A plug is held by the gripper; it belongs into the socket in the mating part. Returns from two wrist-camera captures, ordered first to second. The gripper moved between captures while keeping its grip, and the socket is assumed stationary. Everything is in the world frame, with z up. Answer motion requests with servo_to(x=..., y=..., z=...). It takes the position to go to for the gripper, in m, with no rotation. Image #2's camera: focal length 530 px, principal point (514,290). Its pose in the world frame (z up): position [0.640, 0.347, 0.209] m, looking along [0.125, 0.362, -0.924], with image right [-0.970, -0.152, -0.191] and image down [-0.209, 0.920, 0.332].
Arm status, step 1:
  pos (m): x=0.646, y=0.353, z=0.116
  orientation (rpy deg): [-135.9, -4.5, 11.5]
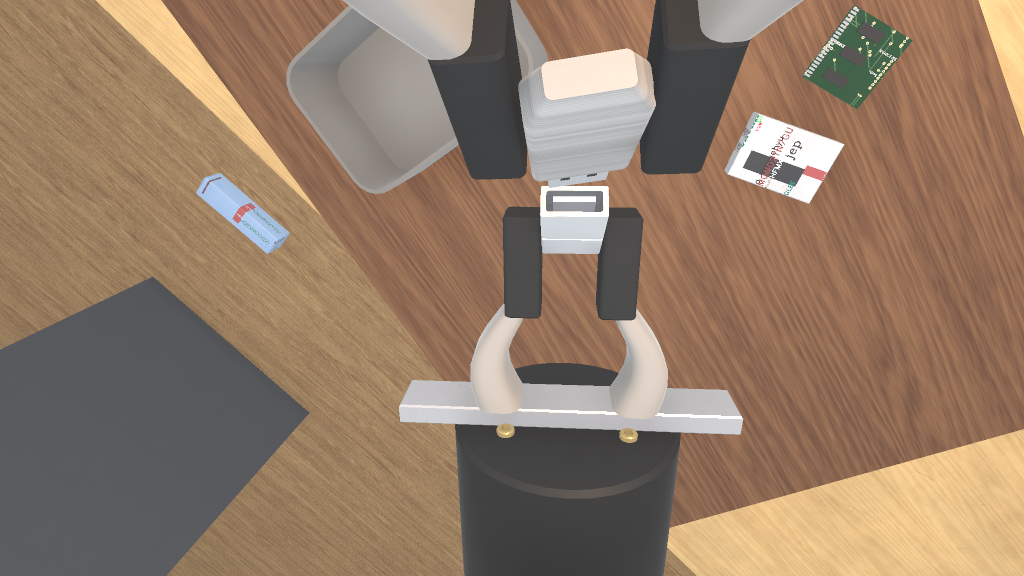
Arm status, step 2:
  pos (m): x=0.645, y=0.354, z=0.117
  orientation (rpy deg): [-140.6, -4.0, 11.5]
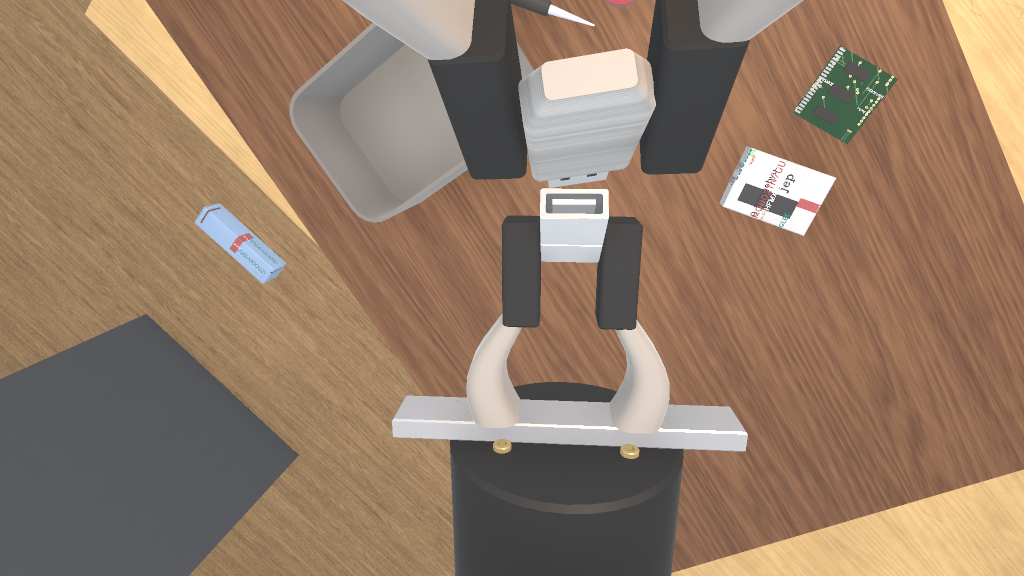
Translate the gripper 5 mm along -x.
servo_to(x=0.640, y=0.354, z=0.117)
